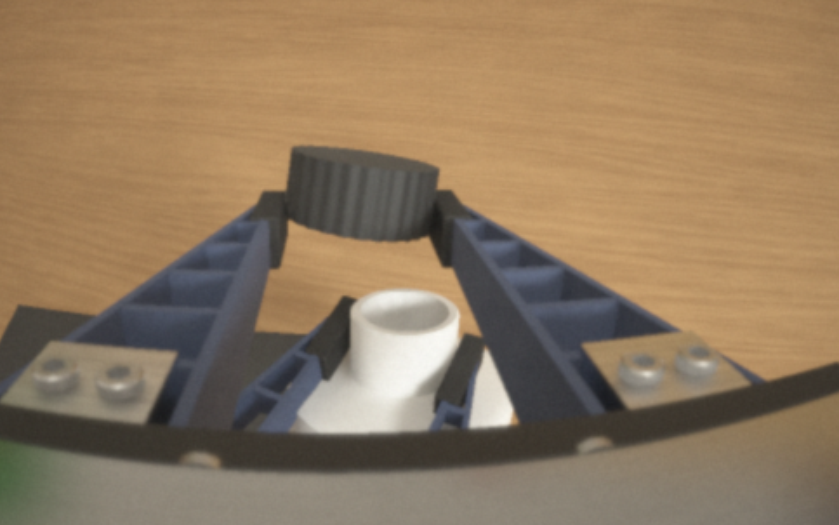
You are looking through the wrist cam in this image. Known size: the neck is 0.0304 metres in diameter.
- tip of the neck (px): (405, 310)
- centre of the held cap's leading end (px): (356, 221)
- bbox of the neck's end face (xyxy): [353, 288, 456, 335]
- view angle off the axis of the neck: 63 degrees
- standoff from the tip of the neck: 29 mm
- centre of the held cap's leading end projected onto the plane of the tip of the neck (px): (355, 325)
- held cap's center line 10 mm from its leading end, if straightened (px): (356, 182)

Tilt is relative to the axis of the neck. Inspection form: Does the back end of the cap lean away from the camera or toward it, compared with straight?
The back end leans 6° away from the camera.

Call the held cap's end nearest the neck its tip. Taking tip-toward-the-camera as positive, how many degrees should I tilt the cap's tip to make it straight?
-6 degrees

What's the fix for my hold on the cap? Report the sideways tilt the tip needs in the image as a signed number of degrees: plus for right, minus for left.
8°

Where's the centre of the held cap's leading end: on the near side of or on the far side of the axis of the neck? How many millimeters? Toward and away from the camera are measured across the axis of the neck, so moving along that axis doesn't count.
10 mm to the near side

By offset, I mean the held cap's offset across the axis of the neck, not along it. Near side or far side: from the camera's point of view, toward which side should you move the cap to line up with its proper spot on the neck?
Far side
